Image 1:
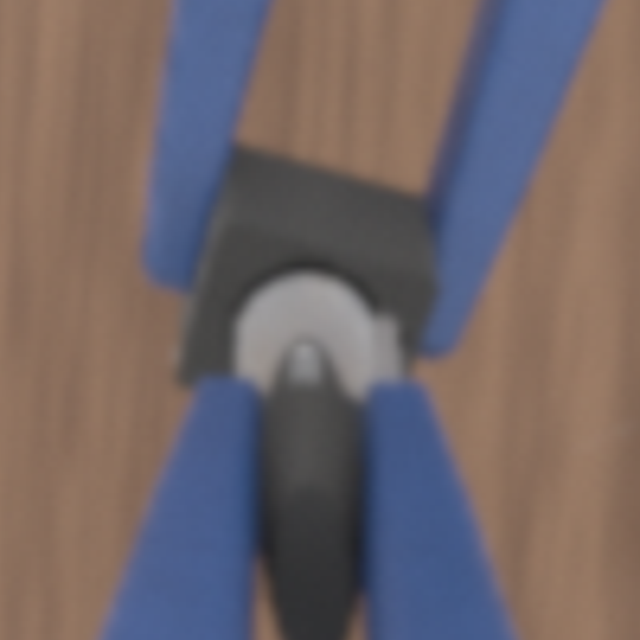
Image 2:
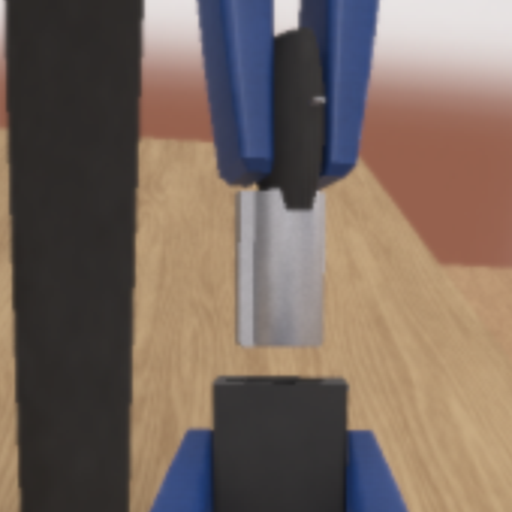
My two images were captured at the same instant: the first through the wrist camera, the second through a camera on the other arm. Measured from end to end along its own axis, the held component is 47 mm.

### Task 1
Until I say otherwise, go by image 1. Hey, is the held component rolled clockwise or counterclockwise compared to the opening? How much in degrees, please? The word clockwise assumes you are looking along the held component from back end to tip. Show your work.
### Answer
Across its tip, its midline runs from [231, 338] to [380, 333]
Matched to the opening, that would run from [234, 316] to [376, 355]
So it's rolled about 19° counterclockwise
So: 19 degrees counterclockwise
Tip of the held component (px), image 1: [305, 336]
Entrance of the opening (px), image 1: [306, 334]
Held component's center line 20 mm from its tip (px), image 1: [308, 428]
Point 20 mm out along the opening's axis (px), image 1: [308, 423]
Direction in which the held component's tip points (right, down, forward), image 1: [0.01, -0.44, 0.90]
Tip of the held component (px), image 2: [285, 345]
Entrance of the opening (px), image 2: [280, 380]
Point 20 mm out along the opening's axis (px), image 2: [281, 258]
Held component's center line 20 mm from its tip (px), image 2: [286, 220]
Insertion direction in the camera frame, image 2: [-0.01, 0.98, 0.17]
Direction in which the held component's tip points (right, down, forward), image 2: [-0.01, 0.98, 0.17]
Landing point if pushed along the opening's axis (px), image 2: [284, 381]
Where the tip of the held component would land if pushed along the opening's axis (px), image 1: [305, 312]
